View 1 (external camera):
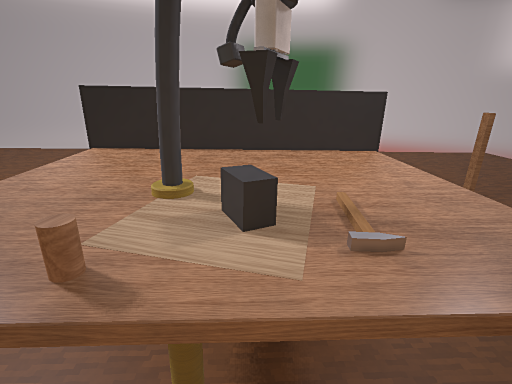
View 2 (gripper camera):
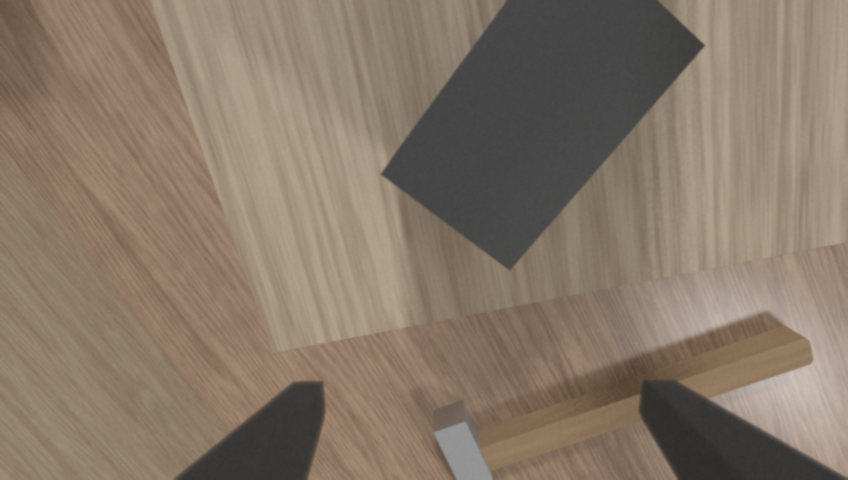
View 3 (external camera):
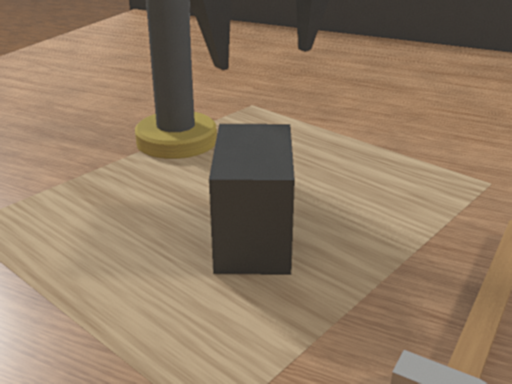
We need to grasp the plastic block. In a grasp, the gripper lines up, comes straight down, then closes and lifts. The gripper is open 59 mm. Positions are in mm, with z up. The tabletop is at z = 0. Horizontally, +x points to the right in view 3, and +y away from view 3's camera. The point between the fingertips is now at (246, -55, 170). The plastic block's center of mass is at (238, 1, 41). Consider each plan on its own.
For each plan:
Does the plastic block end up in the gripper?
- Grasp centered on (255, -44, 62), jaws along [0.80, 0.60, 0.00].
No
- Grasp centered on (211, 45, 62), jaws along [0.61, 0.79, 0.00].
No
